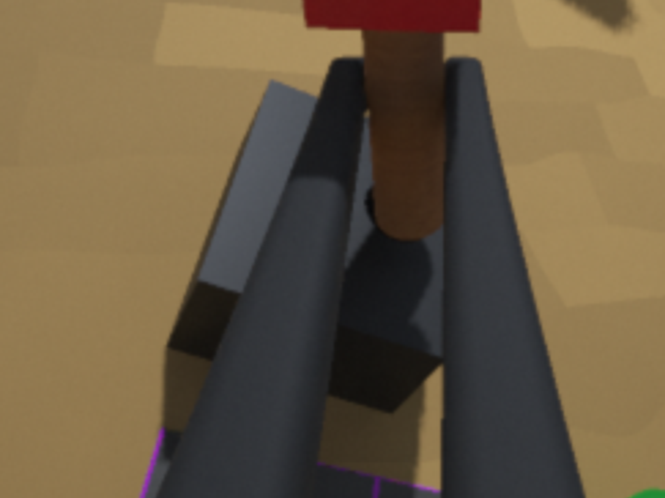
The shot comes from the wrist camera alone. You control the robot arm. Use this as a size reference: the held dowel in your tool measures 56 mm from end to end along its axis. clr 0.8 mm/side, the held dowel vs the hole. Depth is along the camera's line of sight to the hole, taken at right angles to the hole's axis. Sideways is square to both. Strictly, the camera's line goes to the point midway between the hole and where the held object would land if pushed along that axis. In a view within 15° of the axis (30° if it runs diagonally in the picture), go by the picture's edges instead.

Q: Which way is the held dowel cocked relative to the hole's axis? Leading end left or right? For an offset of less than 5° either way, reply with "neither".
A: right

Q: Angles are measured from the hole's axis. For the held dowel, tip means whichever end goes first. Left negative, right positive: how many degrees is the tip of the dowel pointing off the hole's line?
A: 27°

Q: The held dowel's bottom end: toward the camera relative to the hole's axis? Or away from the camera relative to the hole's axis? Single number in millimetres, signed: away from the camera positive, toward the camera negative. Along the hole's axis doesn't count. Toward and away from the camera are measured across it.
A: -4.3

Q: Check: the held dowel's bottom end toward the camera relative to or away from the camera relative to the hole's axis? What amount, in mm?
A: 4.3 mm toward

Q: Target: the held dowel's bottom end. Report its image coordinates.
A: [410, 214]

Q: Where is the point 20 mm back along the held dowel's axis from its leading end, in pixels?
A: [407, 130]

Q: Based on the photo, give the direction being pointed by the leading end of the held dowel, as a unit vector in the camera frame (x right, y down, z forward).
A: [0.00, 0.81, 0.59]

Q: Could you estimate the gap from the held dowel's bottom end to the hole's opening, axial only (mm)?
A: 5.6

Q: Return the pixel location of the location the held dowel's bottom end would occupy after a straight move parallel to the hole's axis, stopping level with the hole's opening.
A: [398, 230]

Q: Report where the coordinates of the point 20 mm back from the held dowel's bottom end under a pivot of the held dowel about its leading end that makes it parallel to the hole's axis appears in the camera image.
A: [458, 149]
